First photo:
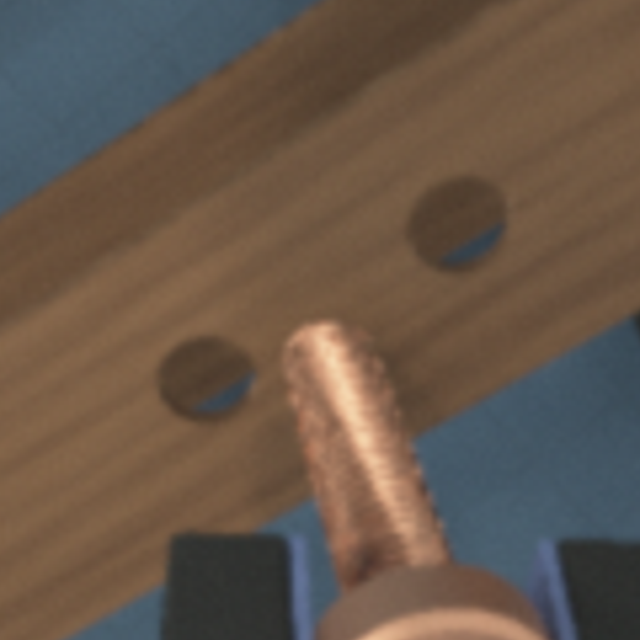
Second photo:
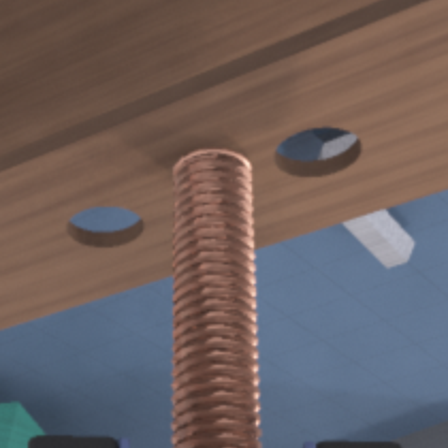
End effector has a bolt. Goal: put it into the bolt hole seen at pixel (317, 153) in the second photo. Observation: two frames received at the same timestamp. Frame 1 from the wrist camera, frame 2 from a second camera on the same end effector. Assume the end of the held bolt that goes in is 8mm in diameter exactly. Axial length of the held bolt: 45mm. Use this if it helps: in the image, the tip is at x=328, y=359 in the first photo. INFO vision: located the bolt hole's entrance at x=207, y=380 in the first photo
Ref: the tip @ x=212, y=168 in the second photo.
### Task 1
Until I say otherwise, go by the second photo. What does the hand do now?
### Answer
Swing the bolt's back end 3° right, pivoting on its tip. Move the bolt 10.4 mm right. Then slide it straight in.
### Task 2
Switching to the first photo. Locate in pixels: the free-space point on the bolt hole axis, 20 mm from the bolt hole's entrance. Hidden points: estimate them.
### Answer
x=214, y=513
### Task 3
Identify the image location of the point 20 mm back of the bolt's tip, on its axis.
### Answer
x=370, y=490
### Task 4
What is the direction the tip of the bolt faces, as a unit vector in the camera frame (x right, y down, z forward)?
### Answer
[-0.06, -0.46, 0.89]
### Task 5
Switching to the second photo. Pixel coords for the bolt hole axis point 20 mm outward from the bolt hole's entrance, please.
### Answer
x=342, y=332
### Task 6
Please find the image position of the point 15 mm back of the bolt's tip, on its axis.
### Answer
x=214, y=298
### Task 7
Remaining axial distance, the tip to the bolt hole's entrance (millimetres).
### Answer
0.4 mm
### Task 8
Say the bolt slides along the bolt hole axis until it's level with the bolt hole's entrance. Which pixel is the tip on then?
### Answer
x=212, y=165
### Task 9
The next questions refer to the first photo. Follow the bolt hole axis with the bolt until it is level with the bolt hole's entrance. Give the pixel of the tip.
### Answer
x=328, y=357
